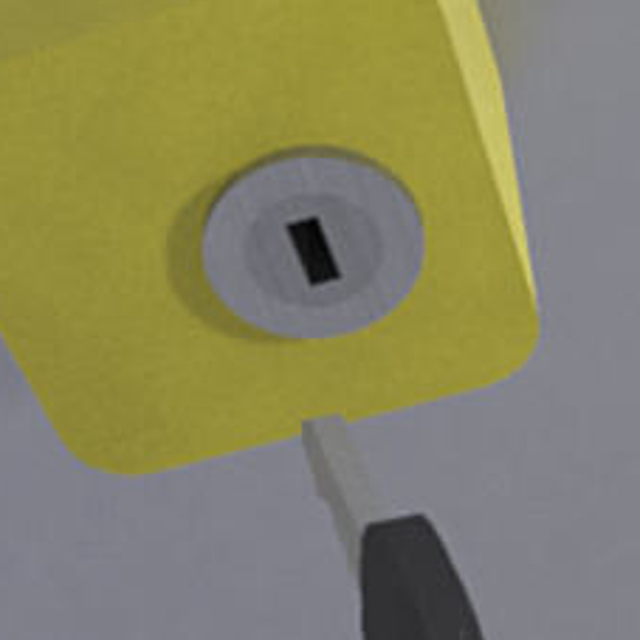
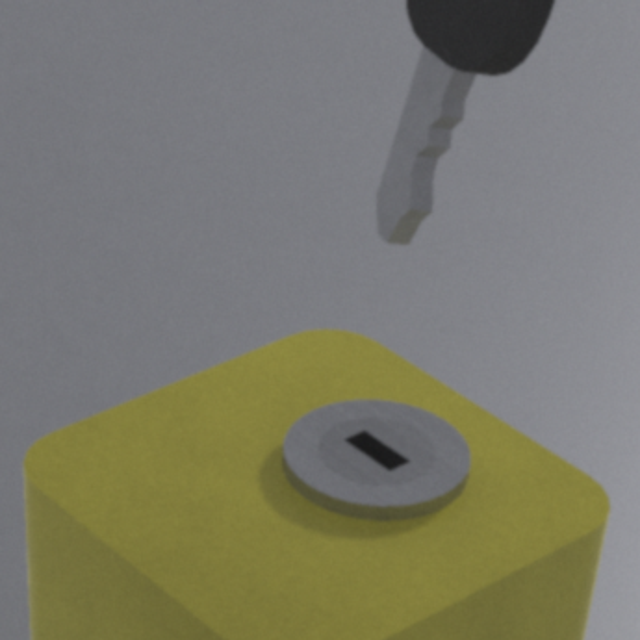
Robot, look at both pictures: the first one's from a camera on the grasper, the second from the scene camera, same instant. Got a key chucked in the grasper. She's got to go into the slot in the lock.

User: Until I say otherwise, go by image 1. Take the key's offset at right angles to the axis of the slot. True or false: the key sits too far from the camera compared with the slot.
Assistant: False

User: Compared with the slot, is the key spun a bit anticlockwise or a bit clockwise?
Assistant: clockwise

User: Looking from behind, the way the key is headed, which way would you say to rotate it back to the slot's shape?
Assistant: Counterclockwise.

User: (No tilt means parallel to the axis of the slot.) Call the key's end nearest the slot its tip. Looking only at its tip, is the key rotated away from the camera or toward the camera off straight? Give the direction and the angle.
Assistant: Away from the camera, 2°

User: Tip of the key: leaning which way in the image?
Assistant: Left

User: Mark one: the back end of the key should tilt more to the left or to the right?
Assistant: left
